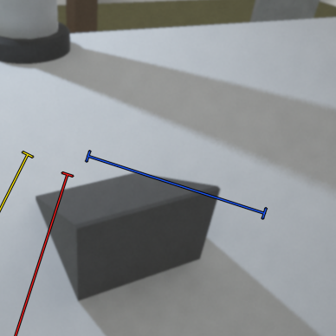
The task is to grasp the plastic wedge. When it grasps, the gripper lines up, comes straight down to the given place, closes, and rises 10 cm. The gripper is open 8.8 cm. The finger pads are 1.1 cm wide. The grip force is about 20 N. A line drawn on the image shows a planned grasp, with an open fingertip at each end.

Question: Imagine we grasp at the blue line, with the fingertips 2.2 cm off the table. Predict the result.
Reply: It slips out of the fingers as they lift.
